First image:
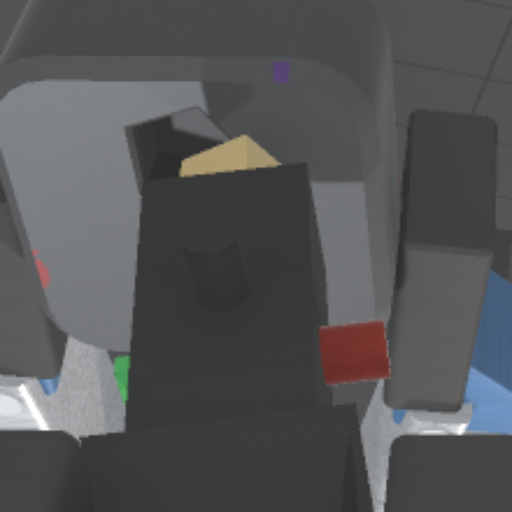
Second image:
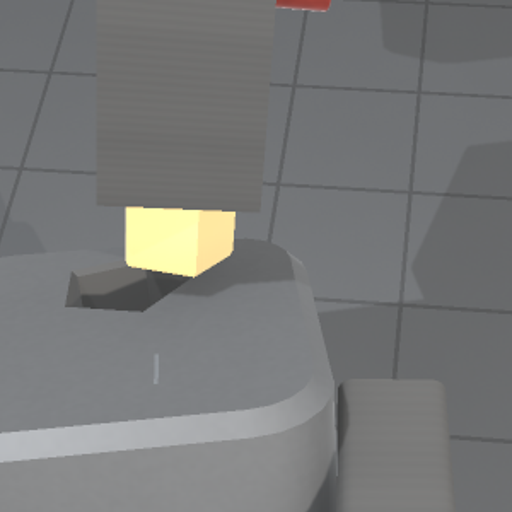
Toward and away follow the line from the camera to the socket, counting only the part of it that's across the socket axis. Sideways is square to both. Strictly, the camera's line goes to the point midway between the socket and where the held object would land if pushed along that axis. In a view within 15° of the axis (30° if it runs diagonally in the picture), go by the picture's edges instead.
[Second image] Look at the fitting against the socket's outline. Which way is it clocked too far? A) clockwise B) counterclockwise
B

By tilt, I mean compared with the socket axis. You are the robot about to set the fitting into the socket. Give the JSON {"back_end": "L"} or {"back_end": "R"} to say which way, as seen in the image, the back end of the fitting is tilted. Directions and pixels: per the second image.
{"back_end": "R"}

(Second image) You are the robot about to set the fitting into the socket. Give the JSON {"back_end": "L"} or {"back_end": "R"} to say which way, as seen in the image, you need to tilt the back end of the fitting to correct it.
{"back_end": "L"}

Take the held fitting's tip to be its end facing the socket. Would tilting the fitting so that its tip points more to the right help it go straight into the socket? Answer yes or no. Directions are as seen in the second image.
yes

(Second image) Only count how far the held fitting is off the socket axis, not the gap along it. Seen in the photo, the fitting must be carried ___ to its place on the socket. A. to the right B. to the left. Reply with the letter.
B

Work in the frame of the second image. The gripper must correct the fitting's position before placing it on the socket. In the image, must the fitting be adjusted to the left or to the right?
To the left
